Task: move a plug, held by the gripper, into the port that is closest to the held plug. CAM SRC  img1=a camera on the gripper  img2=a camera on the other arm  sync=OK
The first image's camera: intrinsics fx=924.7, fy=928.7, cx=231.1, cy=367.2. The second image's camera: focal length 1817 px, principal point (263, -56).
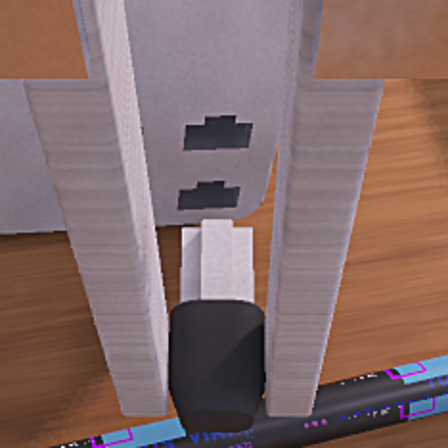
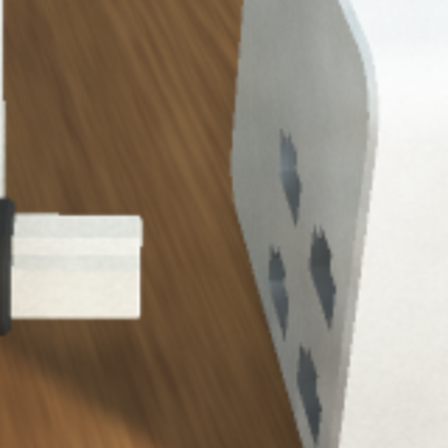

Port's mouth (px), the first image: (217, 137)
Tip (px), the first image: (217, 237)
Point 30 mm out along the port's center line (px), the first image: (240, 283)
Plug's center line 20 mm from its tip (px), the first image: (217, 345)
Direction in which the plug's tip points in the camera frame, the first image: [0.00, -0.92, 0.40]
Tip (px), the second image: (139, 266)
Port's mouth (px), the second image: (322, 277)
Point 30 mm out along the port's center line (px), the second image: (72, 295)
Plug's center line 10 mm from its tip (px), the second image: (55, 266)
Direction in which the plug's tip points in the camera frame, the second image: [1.00, 0.02, 0.08]
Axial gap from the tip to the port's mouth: 21.7 mm
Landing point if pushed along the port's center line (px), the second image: (317, 254)
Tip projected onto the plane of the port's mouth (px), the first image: (202, 133)

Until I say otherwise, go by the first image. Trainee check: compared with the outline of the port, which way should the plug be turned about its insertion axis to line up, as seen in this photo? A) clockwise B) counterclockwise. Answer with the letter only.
A

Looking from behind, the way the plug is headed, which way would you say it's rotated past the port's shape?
Counterclockwise.

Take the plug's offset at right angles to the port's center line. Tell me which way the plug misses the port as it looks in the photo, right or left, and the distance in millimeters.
Left, 2.6 millimeters

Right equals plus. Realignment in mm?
2.6 mm

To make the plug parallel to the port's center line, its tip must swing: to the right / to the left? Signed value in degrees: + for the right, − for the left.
-8

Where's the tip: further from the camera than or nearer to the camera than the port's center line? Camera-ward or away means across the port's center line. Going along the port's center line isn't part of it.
Nearer

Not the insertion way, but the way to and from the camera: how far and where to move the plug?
1.8 mm farther from the camera

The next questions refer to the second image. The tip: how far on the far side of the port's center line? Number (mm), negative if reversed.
1.3

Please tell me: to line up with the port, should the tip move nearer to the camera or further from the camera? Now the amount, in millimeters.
1.3 mm nearer
